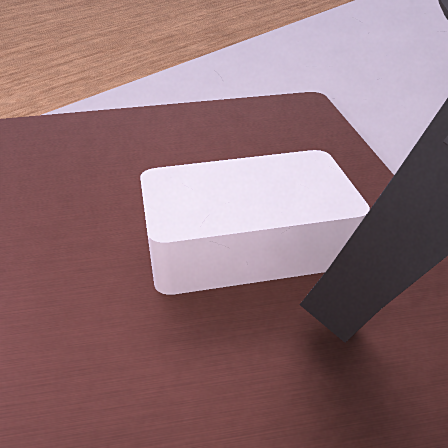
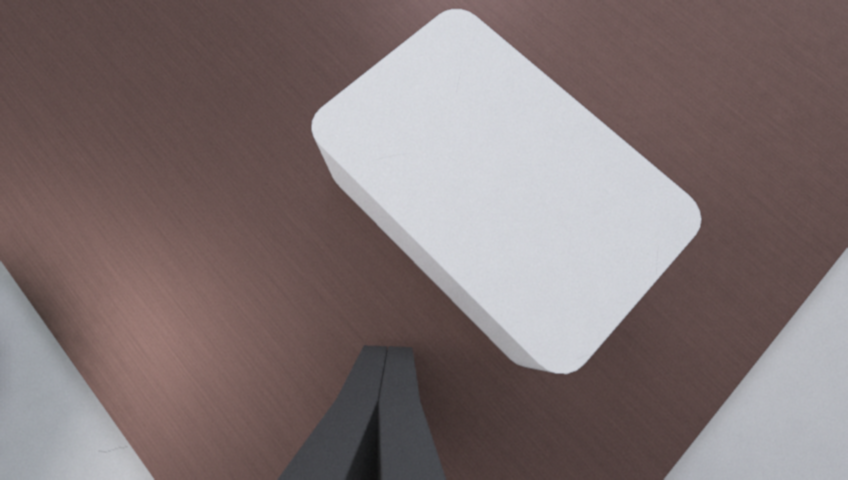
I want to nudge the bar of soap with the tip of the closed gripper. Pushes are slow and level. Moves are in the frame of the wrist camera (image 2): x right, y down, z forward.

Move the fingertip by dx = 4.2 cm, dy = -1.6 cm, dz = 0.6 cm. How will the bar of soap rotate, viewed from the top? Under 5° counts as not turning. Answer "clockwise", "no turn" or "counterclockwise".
counterclockwise

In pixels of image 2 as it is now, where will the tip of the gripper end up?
(534, 319)

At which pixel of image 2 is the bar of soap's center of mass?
(493, 188)

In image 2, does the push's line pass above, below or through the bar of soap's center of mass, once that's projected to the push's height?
Below it
